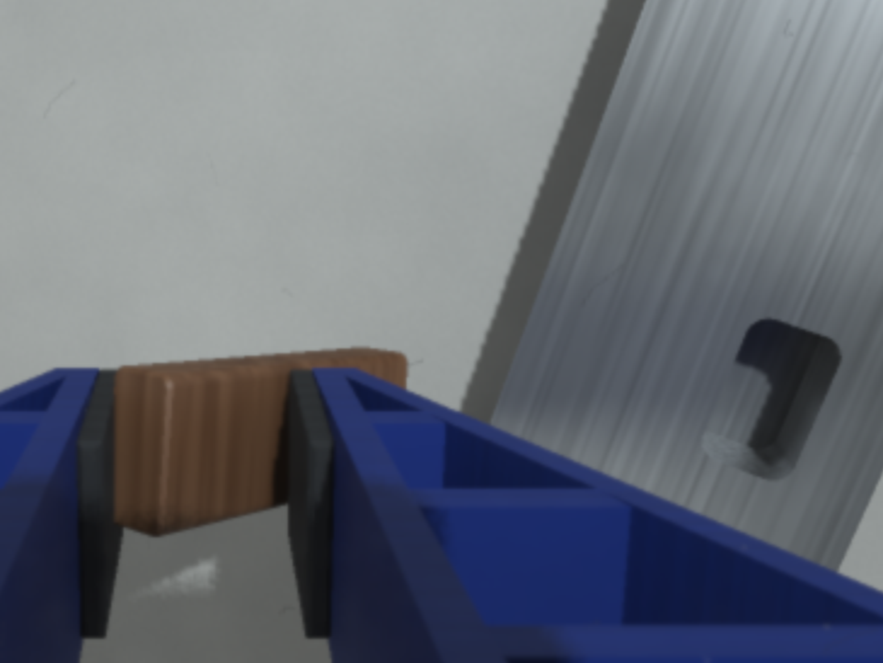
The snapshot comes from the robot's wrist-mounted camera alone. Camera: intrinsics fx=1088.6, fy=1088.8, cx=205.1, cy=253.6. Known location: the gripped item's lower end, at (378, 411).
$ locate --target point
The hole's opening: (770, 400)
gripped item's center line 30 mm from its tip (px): (209, 438)
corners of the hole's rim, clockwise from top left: (754, 312), (848, 343), (786, 487), (696, 453)
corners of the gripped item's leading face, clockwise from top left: (356, 345), (410, 353), (401, 479), (348, 467)
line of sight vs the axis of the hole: 13.7°
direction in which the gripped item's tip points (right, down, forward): [0.66, 0.02, 0.75]

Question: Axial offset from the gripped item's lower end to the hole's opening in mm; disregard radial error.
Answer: Unclear from nearly end-on: roughly 0 to 10 mm. A look from the side would settle it.
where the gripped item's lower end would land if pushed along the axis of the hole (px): (385, 403)

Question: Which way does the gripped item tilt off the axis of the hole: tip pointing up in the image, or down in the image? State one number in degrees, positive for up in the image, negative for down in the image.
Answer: -5.4

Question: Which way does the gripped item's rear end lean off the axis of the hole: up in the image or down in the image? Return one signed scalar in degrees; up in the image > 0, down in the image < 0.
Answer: 5.4

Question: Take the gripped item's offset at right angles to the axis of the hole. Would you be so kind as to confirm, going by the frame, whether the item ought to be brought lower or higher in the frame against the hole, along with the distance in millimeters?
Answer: Higher, 3.9 mm

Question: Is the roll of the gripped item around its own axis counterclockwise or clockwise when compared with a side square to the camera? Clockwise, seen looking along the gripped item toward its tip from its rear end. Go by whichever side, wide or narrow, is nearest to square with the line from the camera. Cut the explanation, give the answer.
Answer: clockwise

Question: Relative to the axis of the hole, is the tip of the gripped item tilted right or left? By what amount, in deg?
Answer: right, 20.9°

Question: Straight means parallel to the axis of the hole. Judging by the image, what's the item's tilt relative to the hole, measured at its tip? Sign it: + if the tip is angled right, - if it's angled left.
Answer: 20.9°

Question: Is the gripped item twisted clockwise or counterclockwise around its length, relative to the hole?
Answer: counterclockwise
